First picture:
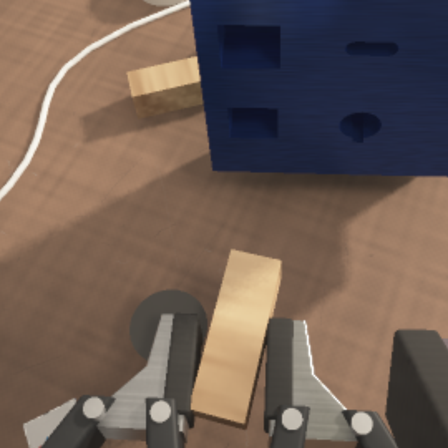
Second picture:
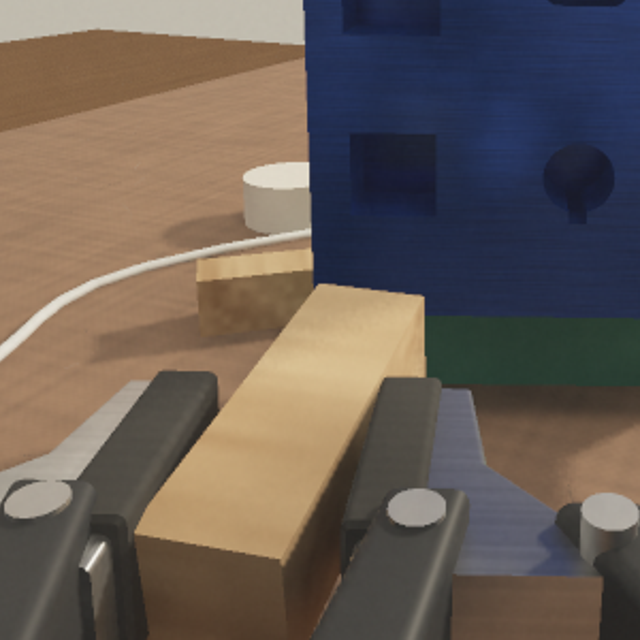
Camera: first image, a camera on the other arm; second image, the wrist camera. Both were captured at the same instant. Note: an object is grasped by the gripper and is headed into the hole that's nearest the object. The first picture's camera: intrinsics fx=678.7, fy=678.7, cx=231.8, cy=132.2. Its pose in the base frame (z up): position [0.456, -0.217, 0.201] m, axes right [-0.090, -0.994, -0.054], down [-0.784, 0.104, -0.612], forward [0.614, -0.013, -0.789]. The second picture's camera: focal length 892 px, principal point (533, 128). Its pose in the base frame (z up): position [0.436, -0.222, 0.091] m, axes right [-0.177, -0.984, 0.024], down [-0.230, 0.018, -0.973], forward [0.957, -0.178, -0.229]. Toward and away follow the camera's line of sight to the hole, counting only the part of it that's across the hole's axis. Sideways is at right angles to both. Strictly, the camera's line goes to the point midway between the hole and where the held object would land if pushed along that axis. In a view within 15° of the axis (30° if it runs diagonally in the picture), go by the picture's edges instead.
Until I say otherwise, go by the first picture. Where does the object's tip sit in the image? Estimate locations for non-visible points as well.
(256, 263)
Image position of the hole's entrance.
(253, 123)
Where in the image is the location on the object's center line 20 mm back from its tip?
(238, 339)
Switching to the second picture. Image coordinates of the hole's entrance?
(393, 175)
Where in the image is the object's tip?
(373, 336)
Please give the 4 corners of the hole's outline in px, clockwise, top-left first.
(349, 133), (436, 134), (436, 217), (351, 215)
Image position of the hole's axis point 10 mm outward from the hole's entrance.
(384, 194)
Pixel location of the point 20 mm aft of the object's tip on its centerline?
(305, 448)
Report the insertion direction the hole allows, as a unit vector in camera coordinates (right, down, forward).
[-0.02, -0.23, 0.97]
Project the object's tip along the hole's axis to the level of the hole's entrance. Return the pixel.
(410, 226)
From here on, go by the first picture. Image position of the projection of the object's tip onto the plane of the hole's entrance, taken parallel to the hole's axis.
(262, 142)
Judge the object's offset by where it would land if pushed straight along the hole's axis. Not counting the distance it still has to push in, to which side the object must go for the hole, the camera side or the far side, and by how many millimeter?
To the camera side, 8.6 mm.
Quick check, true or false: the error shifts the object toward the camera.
False
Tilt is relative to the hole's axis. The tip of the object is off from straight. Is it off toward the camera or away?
toward
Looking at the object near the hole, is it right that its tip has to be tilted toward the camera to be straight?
No
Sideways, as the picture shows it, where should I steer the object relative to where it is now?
Further left
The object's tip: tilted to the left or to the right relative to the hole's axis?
Right
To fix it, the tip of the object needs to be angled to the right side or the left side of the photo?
It needs to be angled to the left side.
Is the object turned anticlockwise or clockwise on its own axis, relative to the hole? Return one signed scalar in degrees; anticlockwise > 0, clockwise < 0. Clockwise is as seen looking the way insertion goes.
-1
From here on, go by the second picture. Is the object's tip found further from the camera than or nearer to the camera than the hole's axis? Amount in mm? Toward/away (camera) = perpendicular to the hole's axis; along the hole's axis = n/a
Further, 7.2 mm
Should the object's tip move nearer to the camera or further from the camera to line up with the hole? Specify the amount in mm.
Nearer, 7.2 mm
